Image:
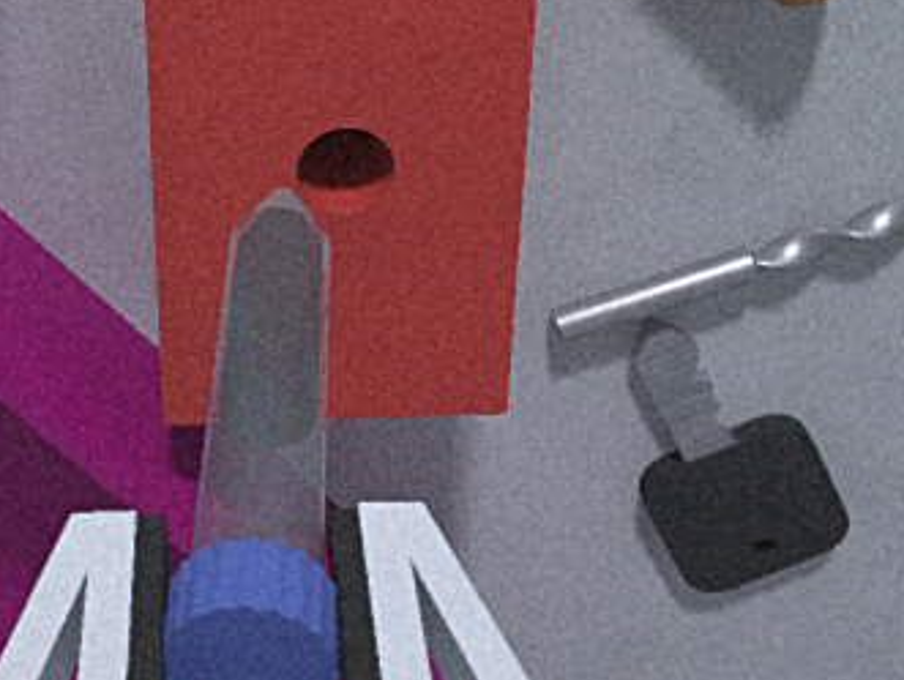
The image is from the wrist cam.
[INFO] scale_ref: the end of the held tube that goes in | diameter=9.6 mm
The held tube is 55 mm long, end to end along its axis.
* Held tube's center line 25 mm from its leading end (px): (271, 364)
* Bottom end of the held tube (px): (283, 197)

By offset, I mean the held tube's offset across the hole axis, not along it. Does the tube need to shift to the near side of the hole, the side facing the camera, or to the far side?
far

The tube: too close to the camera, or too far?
Too close
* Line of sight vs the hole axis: 32 degrees
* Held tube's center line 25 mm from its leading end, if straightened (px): (303, 358)

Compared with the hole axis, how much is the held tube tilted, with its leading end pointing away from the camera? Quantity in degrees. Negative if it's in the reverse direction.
-1

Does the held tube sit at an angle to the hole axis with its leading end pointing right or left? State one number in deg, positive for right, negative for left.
6

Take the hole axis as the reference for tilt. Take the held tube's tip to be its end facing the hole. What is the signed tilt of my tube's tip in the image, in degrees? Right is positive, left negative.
6°
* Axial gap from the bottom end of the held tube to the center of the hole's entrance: 10 mm

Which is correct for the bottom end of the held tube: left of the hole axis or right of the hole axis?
Left

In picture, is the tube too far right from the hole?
No
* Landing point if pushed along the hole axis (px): (277, 146)
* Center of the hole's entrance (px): (345, 171)
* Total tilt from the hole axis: 6 degrees
